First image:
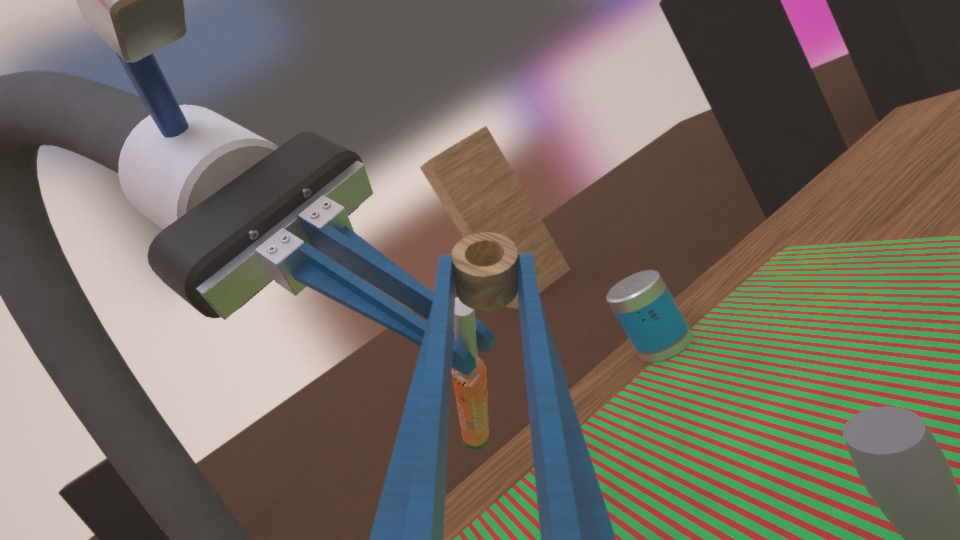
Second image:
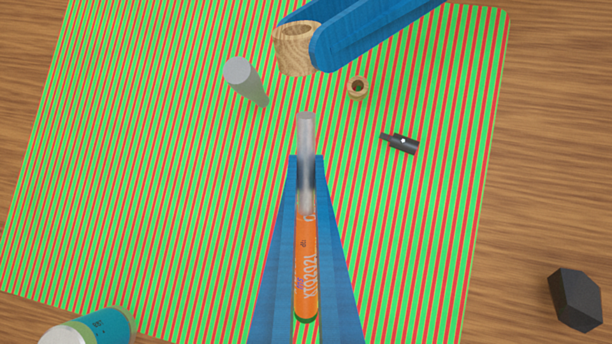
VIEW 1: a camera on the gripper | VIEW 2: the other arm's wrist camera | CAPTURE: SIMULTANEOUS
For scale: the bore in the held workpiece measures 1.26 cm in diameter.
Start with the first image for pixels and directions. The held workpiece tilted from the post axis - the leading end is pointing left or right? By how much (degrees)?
right, 1°

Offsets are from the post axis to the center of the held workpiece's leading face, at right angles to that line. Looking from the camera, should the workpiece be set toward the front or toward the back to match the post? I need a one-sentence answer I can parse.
It should be set toward the back.

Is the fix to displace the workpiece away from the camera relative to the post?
Yes

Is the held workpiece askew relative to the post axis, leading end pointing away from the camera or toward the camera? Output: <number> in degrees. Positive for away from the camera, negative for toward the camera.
-11

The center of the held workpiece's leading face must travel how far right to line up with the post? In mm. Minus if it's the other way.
-9.2

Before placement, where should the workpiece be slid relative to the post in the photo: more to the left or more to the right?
It should be slid more to the left.
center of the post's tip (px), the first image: (462, 305)
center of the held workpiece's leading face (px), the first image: (487, 288)
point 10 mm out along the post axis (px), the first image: (460, 291)
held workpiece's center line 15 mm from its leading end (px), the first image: (484, 255)
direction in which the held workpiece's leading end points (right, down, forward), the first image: [0.06, 0.73, 0.68]
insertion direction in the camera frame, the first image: [0.03, 0.58, 0.81]
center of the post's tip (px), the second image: (305, 115)
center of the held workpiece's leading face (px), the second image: (302, 65)
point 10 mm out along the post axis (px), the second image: (305, 93)
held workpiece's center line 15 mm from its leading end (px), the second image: (297, 32)
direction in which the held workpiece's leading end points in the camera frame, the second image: [0.13, 0.74, 0.67]
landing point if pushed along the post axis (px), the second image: (302, 105)
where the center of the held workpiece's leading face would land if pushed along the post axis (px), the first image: (487, 316)

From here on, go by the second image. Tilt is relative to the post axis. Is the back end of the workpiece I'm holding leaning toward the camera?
Yes.

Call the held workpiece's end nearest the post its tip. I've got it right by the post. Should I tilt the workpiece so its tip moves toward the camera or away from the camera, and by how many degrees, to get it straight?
Tip toward the camera, 8°
